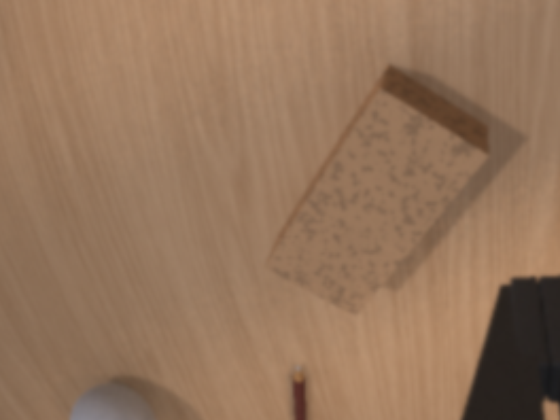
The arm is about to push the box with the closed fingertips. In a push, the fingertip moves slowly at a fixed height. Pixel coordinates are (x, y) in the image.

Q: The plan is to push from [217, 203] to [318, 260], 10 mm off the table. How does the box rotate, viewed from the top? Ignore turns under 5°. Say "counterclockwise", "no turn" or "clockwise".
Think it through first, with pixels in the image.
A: In the image, it goes mostly right.
The center of mass is at [369, 200]. Projected to the push's height, it's at [371, 195].
The push's line passes below the center of mass.
Pushing right, below the center of mass, turns it counterclockwise.
Answer: counterclockwise
